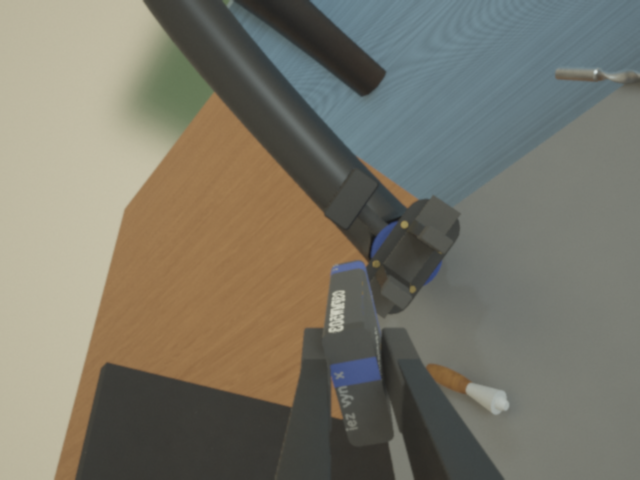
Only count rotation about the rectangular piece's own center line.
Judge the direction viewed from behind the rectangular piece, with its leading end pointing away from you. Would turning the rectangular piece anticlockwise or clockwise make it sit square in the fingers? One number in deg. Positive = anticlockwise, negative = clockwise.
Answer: -14
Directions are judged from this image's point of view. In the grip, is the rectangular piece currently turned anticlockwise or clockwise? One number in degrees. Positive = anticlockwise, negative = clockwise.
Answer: 14
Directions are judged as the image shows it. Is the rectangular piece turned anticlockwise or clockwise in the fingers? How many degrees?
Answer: 14° anticlockwise
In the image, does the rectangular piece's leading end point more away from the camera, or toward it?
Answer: Away
